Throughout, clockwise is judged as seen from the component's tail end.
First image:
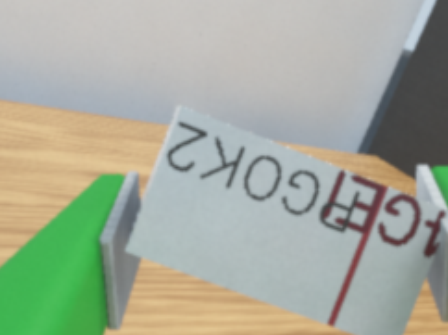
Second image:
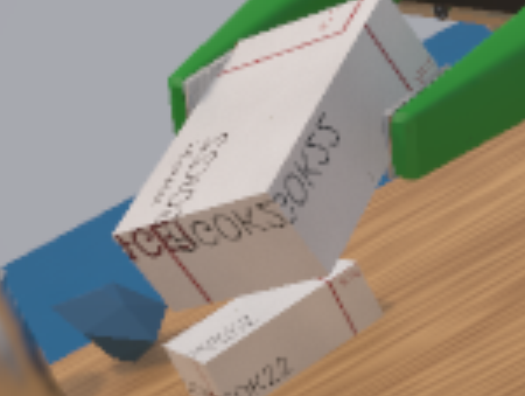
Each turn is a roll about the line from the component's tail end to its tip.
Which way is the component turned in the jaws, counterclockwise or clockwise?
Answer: clockwise
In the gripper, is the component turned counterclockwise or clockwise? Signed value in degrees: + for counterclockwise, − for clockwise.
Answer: -23
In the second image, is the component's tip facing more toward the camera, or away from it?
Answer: toward
